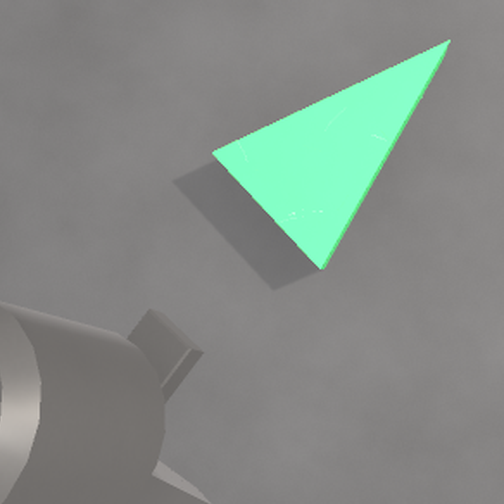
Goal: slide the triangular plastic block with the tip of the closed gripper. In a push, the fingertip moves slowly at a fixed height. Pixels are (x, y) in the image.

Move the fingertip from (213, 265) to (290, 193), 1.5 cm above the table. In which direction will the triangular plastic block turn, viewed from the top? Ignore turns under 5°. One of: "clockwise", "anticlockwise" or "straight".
straight
